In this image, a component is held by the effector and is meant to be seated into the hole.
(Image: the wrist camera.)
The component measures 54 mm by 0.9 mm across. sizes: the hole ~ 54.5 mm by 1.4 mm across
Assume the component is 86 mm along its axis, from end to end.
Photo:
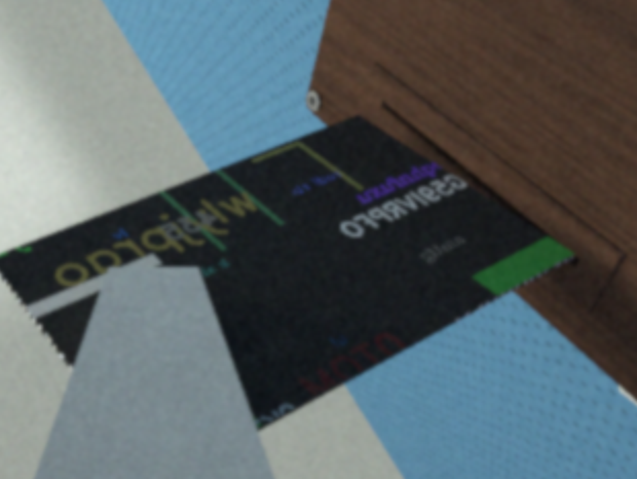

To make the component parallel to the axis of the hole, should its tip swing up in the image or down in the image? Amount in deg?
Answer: Down, 5.6°

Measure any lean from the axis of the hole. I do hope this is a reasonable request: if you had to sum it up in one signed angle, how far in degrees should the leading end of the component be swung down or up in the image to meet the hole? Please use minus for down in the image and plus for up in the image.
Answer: -5.6°

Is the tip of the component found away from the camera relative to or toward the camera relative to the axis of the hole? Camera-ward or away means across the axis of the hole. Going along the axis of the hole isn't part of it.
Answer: Toward

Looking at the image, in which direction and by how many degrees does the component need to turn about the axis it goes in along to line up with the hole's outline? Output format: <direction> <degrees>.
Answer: clockwise 3.7
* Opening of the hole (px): (470,176)
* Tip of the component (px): (455,178)
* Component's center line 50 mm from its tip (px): (249,272)
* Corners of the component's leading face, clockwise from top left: (363,116), (568,249), (567,253), (363,120)
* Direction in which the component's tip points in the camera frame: [0.84, -0.36, 0.40]
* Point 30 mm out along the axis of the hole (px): (350,213)
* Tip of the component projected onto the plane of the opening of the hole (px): (476,172)
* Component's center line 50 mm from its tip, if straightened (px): (238,245)
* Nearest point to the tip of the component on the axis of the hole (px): (449,182)
